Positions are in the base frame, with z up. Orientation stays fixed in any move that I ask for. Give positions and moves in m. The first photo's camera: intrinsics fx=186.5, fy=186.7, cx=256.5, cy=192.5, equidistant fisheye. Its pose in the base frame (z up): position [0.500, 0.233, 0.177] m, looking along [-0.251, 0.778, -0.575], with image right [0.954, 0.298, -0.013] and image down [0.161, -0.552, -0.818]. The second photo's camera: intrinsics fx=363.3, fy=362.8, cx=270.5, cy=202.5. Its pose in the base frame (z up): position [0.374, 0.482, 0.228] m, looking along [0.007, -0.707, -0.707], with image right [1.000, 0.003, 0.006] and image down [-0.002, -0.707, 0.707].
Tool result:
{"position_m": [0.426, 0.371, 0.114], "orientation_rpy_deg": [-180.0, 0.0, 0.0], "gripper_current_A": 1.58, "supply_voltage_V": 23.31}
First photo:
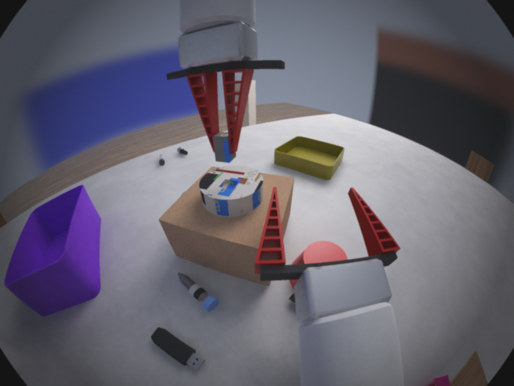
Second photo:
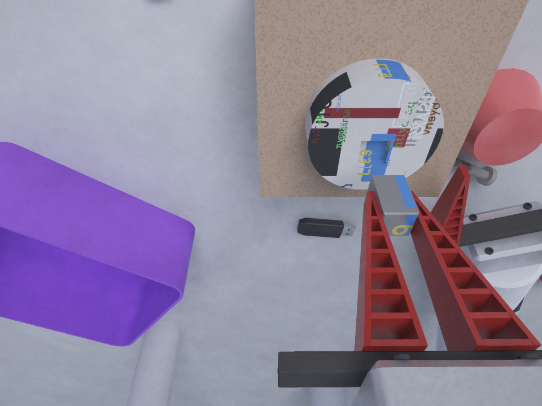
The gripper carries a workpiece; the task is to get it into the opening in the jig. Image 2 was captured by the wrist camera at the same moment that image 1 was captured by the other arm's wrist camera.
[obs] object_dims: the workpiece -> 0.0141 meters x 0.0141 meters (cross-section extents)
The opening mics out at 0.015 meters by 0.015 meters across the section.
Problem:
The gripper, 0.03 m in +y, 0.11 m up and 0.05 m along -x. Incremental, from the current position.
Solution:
[-0.050, 0.030, 0.110]
